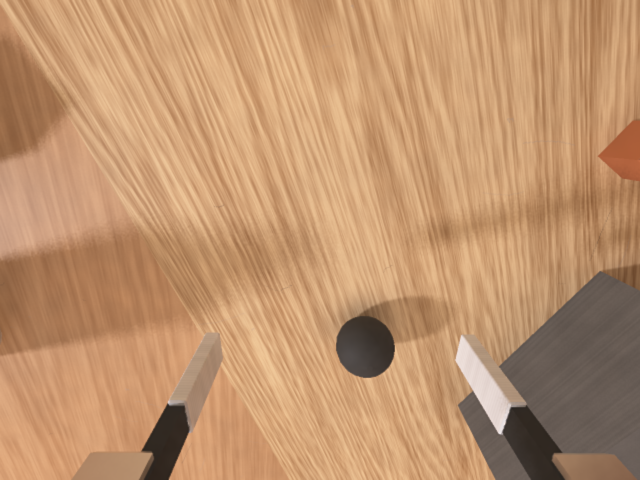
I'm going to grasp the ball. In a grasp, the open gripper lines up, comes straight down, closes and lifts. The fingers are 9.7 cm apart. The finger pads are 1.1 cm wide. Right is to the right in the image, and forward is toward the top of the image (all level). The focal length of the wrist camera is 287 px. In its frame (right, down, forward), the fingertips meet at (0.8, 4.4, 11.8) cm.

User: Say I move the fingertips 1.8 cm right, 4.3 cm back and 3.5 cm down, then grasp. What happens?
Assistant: It slips out of the fingers as they lift.

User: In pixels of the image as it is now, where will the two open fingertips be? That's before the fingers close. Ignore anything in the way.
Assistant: (281, 362) and (448, 363)

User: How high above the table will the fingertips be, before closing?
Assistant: 3.1 cm
